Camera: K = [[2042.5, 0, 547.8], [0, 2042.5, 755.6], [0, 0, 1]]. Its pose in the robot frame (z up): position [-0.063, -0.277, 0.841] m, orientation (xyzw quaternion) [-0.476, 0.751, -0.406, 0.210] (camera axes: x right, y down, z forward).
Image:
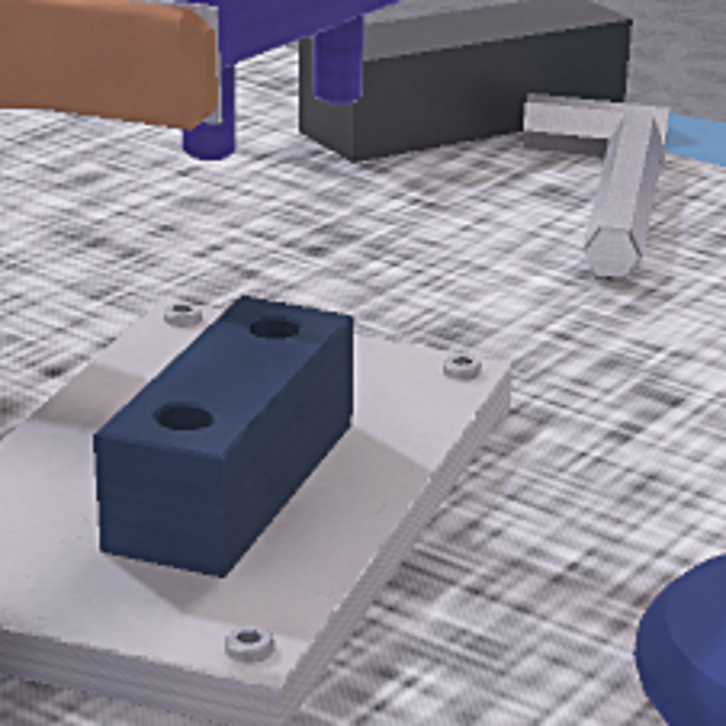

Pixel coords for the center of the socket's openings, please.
(231, 369)
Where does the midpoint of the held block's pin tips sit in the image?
(276, 125)
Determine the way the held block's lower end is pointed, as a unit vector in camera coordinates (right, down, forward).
[-0.08, 0.82, 0.56]
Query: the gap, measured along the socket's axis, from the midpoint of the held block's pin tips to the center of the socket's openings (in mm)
25 mm
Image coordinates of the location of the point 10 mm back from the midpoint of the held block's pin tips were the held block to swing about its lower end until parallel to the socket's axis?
(275, 33)
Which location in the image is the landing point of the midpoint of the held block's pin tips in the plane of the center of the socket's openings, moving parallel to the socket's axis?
(277, 332)
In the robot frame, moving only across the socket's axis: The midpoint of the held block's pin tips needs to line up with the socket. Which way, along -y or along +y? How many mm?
+y, 9 mm
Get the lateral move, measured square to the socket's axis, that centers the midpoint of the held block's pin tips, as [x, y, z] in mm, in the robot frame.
[-7.8, 8.5, 0.0]
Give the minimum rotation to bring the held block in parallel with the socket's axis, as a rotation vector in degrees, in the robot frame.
[-1, -1, 0]
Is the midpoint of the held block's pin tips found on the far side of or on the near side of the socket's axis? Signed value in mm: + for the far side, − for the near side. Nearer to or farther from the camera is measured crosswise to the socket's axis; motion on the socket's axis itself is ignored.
10
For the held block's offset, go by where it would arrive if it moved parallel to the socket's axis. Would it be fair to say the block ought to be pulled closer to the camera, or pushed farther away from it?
pulled
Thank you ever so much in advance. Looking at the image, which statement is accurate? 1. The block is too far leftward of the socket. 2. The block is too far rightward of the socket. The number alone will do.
2
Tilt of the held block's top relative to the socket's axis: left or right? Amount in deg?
right, 1 degree
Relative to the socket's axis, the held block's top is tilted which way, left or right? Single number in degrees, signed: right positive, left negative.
1
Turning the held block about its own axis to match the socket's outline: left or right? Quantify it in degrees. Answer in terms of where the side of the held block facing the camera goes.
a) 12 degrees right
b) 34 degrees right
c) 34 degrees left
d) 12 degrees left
a
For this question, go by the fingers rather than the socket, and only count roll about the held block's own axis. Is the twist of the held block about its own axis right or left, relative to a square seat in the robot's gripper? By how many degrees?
left, 12 degrees
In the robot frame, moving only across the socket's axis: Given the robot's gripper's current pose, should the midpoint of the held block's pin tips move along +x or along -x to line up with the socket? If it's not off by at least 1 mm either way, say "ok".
-x
